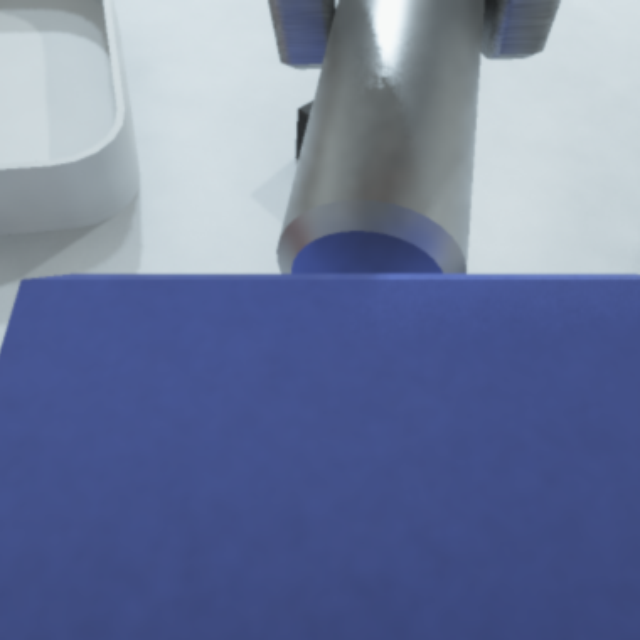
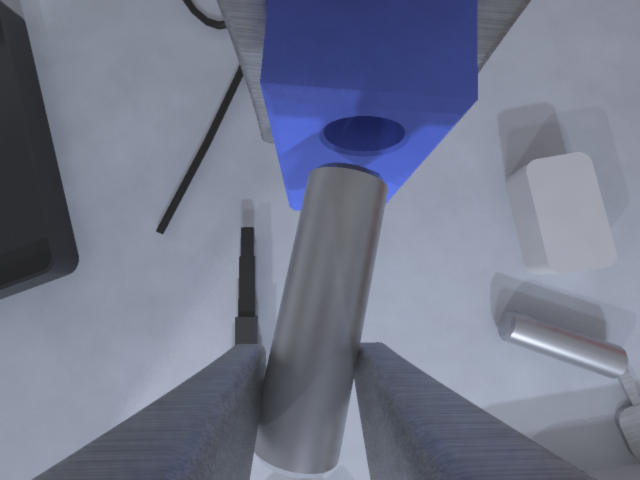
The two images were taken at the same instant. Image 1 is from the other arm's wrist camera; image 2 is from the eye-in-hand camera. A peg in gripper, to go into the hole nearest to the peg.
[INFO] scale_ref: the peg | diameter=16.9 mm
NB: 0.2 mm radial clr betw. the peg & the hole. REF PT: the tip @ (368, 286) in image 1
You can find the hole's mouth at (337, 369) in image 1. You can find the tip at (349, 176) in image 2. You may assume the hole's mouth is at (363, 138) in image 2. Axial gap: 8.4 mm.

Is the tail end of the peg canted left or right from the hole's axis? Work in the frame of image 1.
Right
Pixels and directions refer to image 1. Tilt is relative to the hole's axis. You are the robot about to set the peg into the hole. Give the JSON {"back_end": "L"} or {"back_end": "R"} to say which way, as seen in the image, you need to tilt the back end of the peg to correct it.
{"back_end": "L"}
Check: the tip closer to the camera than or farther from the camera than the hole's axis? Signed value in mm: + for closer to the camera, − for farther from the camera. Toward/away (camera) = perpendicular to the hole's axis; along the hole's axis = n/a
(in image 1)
-0.2
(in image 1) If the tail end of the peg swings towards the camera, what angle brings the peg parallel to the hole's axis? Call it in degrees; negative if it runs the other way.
0
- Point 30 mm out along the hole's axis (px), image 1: (341, 113)
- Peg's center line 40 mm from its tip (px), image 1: (410, 11)
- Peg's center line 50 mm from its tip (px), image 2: (299, 423)
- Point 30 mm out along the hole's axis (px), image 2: (356, 279)
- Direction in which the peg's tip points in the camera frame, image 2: [0.20, -0.97, 0.14]
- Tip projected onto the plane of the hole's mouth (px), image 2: (351, 138)
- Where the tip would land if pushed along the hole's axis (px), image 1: (369, 370)
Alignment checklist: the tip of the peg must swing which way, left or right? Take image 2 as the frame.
left
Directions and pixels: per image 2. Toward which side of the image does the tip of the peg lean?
Right
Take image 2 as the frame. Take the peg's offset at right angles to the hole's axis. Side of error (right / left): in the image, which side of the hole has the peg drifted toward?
Left
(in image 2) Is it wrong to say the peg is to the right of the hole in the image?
Yes
